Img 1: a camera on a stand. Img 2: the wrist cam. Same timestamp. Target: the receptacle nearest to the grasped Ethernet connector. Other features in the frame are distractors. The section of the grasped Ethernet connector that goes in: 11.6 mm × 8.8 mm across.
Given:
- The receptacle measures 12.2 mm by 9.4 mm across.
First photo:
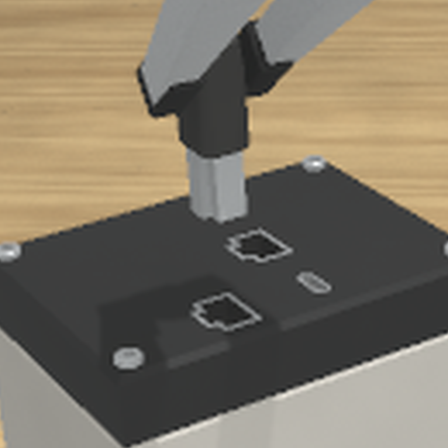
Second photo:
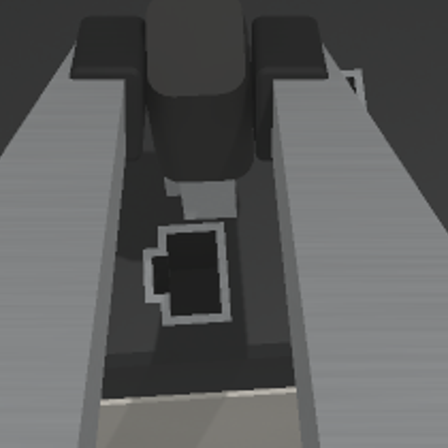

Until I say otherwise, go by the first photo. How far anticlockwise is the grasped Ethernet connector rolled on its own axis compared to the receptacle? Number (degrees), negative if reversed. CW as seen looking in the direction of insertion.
-2
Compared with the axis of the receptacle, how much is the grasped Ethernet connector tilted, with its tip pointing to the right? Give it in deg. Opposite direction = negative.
1
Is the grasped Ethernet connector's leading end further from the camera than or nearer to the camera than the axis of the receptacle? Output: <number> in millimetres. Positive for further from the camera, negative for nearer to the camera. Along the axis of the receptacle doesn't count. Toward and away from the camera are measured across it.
5.6
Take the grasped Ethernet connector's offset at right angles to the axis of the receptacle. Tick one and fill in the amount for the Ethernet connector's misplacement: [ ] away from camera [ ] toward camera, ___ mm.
Away from camera, 5.6 mm
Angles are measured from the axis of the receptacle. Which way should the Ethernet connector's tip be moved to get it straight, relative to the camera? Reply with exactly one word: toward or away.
toward
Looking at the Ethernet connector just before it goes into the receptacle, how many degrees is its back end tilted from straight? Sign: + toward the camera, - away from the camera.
+2°
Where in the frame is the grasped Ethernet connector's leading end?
[220, 208]
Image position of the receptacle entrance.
[226, 311]
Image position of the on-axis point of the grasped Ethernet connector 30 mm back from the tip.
[208, 75]
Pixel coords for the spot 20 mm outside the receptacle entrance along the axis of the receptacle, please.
[221, 227]
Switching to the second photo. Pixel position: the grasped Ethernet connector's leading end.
[209, 176]
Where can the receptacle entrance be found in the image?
[193, 272]
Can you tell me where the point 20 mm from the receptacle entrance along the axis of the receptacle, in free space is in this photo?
[191, 218]
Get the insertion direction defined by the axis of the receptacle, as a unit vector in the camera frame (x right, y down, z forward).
[0.01, 0.52, 0.85]
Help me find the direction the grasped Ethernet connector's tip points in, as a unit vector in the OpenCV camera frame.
[0.05, 0.50, 0.86]
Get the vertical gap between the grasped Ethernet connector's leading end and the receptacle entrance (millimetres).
21.7 mm
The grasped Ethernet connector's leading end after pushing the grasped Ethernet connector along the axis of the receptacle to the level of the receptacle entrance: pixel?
[210, 238]
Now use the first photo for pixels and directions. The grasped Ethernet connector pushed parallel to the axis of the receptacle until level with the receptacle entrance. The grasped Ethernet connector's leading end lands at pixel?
[226, 299]
